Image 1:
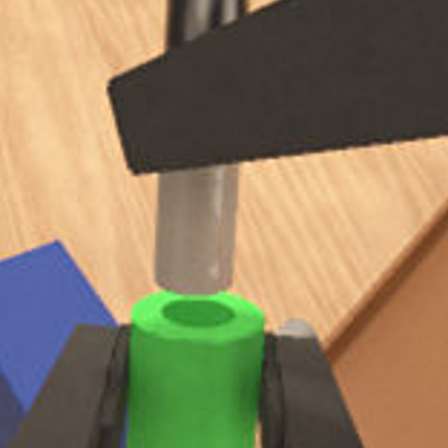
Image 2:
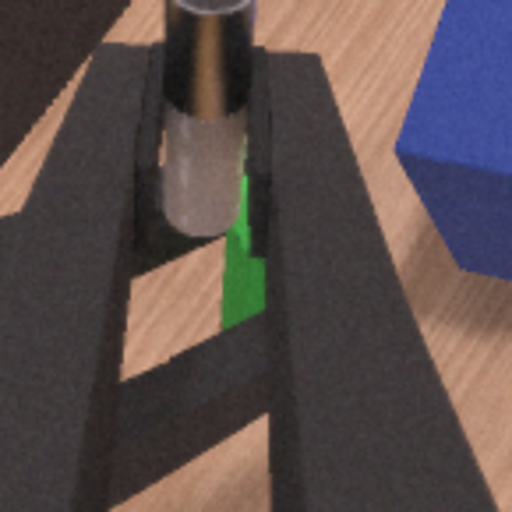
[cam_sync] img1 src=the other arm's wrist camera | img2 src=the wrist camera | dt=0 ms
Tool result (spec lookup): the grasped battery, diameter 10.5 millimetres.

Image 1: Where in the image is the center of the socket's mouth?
(198, 312)
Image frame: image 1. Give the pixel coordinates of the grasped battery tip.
(192, 282)
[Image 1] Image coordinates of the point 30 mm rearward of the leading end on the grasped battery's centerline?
(205, 54)
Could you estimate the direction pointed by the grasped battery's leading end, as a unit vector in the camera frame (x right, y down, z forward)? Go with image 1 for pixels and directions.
[-0.06, 0.97, 0.23]
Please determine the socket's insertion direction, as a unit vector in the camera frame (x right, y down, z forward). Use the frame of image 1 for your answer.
[-0.06, 0.97, 0.23]
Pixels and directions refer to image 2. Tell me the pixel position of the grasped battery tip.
(202, 207)
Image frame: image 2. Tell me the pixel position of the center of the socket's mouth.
(295, 211)
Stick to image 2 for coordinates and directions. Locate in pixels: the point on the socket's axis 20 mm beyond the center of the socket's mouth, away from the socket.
(307, 126)
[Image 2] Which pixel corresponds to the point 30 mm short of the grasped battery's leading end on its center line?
(208, 62)
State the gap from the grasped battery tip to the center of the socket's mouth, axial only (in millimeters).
11.0 mm
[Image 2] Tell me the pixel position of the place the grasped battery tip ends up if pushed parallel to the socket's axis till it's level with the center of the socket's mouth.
(200, 251)
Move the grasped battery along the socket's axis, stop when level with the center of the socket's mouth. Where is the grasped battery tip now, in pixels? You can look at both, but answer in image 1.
(188, 358)
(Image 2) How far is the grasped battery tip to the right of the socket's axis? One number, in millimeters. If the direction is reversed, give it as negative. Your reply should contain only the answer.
-13.3
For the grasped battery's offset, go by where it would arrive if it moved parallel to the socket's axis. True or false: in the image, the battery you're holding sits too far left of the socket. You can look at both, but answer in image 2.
True
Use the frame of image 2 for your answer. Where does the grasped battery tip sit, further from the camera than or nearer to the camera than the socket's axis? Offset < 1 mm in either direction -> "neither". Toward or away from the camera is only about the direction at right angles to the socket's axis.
nearer
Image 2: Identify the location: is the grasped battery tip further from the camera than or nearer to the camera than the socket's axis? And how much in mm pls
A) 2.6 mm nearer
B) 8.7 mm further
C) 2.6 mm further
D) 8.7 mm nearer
D
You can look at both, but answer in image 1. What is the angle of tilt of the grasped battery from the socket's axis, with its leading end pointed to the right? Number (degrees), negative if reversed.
0.0
